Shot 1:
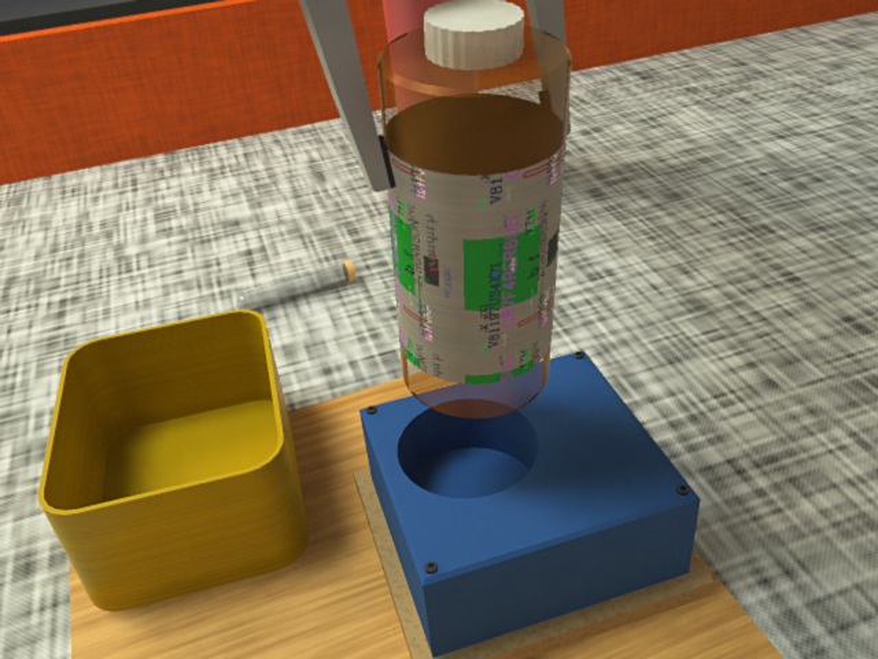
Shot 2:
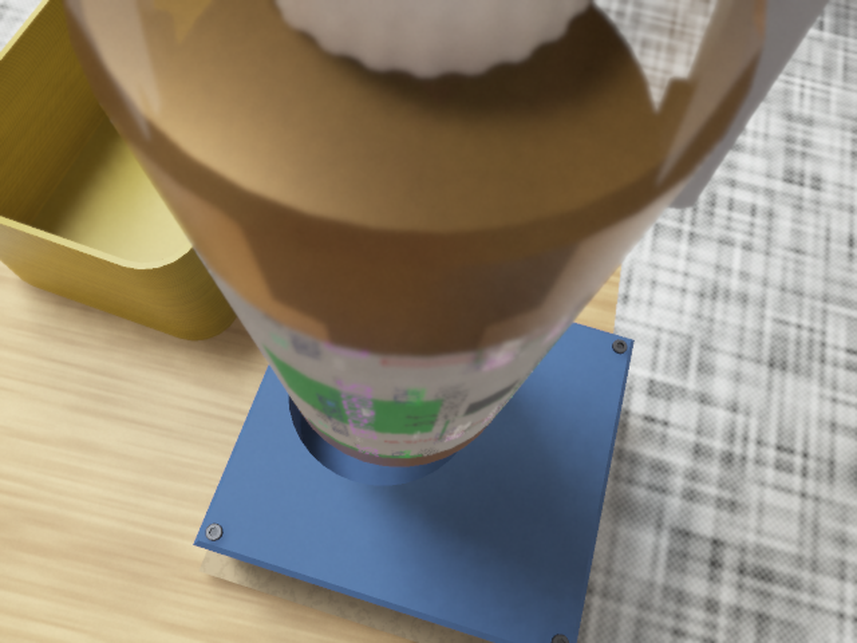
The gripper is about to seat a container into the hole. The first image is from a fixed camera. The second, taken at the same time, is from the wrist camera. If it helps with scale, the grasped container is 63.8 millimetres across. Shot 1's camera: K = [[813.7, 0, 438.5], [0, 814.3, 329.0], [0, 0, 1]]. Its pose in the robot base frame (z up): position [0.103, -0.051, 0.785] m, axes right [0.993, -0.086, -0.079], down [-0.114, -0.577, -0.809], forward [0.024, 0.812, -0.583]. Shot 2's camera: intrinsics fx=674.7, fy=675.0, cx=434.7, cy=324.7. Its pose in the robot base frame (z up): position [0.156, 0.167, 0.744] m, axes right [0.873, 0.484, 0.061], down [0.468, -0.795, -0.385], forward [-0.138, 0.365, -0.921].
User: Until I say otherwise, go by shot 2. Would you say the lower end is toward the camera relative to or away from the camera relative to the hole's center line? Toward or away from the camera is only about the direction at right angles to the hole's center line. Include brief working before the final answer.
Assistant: Shot 2: lower end at [400, 354], hole at [384, 389]
Shot 1: lower end at [475, 369], hole at [467, 445]
Let g be the gap along the axis, d the offset away from shot 2's camera, and s the offset to the right in shot 2
s ≈ 4.7 mm
In shot 2 it looks 9.7 mm out along the axis: 0.3 g + 0.95 d - 0.03 s = 9.7
In shot 1 it looks 32.4 mm out along the axis: 0.72 g + 0.58 d + 0.38 s = 32.4
Solving: g = 45.8 mm, d = -4.1 mm
Answer: toward

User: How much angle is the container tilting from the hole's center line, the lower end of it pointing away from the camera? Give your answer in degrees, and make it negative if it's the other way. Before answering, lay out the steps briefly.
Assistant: If it were straight, the container would be seen about 20° from end-on
It's seen about 16° from end-on
Its rear end leans 20 - 16 = 4° toward the camera, so its lower end points away from the camera
Answer: 4

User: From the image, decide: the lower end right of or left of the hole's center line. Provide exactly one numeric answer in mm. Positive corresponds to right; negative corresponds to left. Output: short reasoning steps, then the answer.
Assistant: Lower end at [400, 354], hole at [384, 389]
Gap along the axis ≈ 45.5 mm
Pushed straight in, it lands at [398, 399]
Its miss has a component of 13.5 px right
Scale that way ≈ 2.88 px/mm
Offset = 13.5 / 2.88 = 4.7 mm
Answer: 4.7

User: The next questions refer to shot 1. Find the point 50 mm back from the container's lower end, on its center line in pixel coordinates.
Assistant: [474, 275]

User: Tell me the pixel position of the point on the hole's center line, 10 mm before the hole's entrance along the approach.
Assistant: [466, 429]

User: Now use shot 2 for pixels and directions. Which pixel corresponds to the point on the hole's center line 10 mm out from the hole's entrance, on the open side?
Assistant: [384, 380]

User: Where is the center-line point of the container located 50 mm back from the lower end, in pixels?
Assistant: [404, 290]

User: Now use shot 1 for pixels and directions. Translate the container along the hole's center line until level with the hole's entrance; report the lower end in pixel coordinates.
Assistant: [480, 445]

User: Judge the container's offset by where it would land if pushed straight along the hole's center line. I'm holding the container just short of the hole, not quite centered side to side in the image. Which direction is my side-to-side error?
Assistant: Rightward.

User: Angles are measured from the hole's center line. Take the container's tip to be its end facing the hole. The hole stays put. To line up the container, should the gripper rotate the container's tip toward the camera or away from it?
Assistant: Rotate the tip 4° toward the camera.

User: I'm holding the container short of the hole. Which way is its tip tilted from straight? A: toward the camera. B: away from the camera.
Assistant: B
